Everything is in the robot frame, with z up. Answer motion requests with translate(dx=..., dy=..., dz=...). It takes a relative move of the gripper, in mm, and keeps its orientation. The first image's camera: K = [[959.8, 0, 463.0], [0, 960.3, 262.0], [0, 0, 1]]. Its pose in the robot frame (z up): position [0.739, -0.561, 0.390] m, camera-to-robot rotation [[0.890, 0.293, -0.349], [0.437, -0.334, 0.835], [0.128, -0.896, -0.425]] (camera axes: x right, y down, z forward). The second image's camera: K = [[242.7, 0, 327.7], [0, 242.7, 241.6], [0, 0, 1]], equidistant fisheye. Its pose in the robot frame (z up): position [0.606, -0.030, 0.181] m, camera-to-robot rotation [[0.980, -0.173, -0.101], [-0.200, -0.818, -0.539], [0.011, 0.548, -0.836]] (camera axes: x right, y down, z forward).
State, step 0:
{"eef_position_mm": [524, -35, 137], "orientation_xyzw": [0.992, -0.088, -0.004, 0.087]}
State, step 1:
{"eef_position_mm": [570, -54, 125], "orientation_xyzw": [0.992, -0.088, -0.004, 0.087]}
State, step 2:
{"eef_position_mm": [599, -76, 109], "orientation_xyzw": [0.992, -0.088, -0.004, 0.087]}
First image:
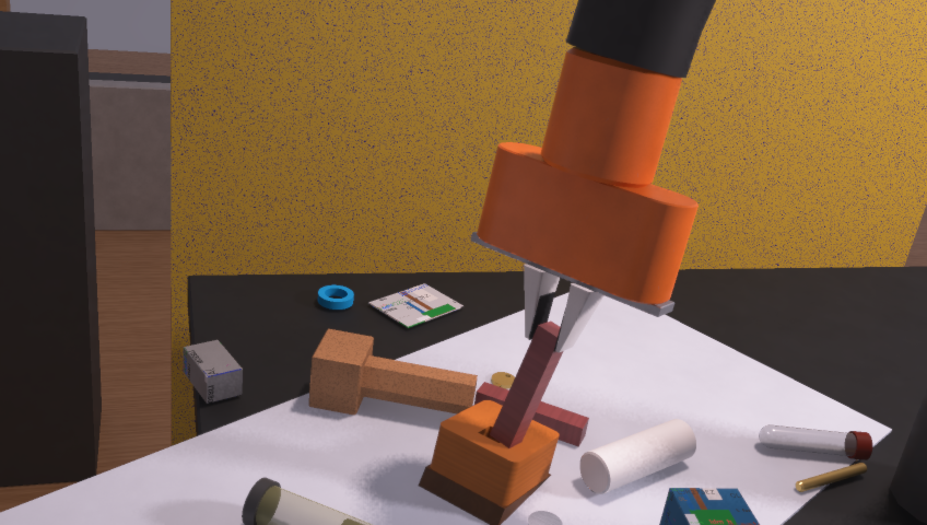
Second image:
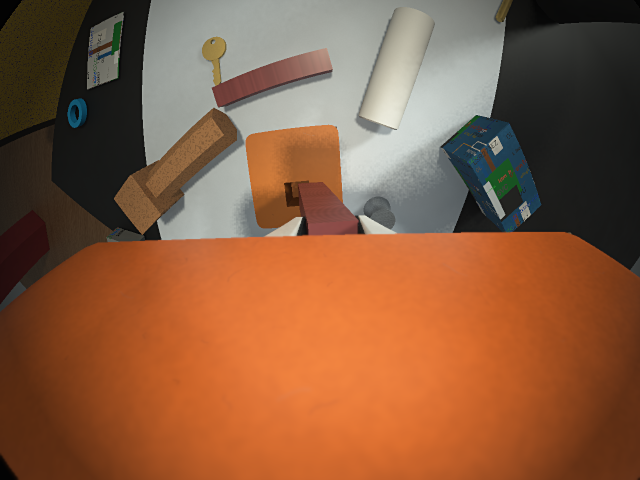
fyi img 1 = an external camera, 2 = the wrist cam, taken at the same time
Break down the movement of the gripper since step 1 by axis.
[29, -22, -16]
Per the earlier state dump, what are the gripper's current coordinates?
[599, -76, 109]
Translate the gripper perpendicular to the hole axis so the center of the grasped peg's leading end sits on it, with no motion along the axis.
translate(dx=-8, dy=2, dz=0)
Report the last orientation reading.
[0.992, -0.088, -0.004, 0.087]
